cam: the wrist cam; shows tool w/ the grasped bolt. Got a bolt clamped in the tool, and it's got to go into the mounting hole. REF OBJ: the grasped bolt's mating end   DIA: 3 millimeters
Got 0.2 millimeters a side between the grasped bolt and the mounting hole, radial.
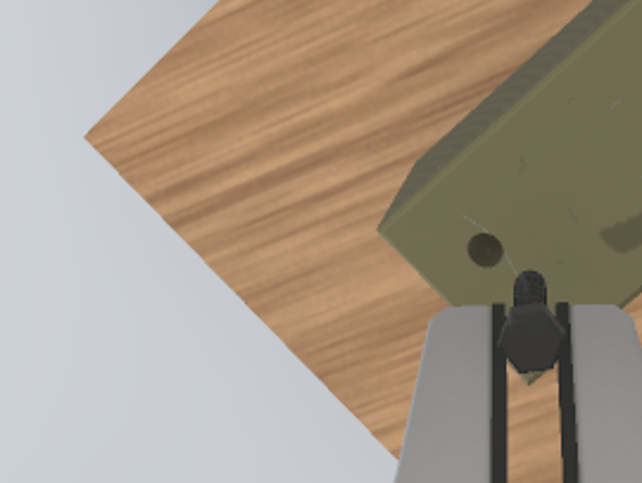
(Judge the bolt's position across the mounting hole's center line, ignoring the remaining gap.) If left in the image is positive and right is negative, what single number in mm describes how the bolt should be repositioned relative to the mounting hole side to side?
+5.0 mm
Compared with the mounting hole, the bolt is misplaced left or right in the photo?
Right
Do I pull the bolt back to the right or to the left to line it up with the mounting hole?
left
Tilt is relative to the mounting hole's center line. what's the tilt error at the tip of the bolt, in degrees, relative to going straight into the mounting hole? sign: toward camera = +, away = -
-17°
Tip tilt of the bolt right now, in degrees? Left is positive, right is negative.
+4°
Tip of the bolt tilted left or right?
Left
